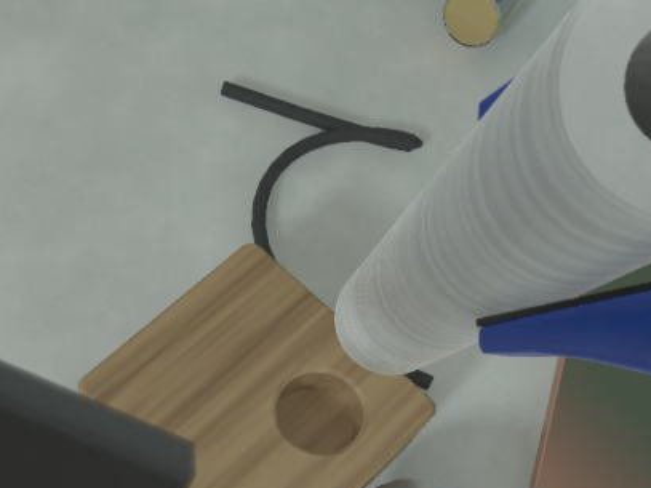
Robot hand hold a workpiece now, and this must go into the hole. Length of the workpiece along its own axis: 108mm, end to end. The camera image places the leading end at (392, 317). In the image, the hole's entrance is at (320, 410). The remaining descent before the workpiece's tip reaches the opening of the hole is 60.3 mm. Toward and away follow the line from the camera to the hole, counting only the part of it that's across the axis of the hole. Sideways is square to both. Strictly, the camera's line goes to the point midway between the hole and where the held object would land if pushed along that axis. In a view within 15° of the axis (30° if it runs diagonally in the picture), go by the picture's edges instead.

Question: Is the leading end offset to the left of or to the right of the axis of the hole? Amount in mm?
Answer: right, 5 mm

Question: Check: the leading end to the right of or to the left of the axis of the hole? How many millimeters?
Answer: right, 5 mm

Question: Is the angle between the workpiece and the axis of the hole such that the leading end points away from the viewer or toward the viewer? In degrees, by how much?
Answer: away, 17°

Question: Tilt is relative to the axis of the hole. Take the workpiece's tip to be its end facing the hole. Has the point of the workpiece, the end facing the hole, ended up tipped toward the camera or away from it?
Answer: Away from it
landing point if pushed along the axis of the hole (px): (336, 414)
